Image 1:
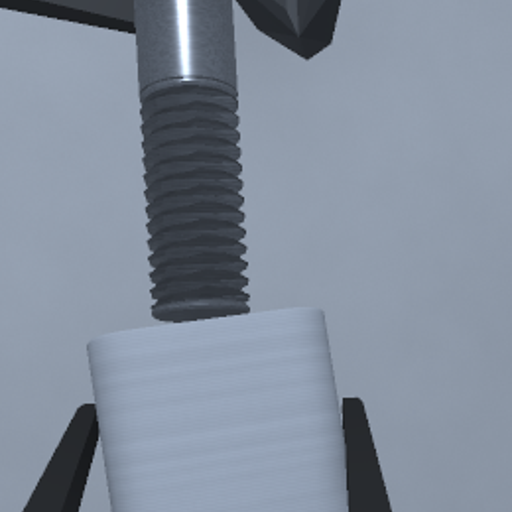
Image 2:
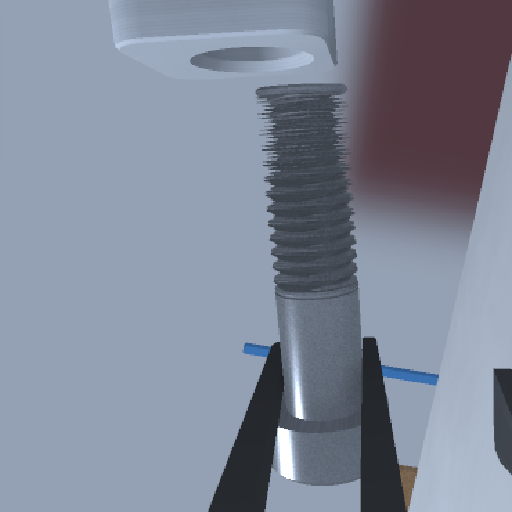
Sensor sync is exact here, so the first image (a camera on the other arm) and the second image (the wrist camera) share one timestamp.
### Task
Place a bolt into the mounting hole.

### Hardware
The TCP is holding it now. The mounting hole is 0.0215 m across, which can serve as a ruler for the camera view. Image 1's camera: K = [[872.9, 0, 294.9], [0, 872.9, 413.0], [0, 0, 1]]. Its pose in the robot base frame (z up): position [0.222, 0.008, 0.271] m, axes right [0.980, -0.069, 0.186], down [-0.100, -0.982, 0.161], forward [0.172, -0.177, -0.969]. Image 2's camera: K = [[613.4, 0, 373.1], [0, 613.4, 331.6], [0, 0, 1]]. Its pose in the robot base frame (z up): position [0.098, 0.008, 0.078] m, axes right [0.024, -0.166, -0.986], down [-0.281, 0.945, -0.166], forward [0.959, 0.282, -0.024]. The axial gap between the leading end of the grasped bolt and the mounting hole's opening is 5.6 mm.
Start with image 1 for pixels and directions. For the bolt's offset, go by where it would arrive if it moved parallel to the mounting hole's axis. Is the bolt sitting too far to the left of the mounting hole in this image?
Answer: Yes
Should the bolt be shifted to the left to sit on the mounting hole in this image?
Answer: No
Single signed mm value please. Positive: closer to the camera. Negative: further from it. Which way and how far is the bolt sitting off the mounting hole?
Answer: -10
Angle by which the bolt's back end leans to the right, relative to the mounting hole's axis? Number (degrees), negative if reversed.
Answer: 6
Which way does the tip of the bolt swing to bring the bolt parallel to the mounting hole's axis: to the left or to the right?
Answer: Right
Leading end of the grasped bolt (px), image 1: (201,315)
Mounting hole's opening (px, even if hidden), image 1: (210,336)
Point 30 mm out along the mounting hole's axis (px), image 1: (185,178)
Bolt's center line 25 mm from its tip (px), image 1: (194,189)
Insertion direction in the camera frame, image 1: [0.16, 0.99, -0.03]
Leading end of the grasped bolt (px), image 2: (301,86)
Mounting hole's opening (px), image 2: (253,60)
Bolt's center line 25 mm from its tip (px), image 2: (310,207)
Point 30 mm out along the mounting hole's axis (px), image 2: (266,207)
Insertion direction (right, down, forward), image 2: [-0.05, -0.97, -0.23]
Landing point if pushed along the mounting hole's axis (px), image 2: (299,57)
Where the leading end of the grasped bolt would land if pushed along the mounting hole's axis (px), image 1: (205,344)
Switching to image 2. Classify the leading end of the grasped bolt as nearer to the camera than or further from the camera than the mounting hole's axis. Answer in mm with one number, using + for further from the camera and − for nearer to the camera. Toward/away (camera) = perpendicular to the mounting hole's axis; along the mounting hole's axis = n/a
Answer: -2
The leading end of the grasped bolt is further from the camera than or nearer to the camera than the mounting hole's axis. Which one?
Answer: Nearer
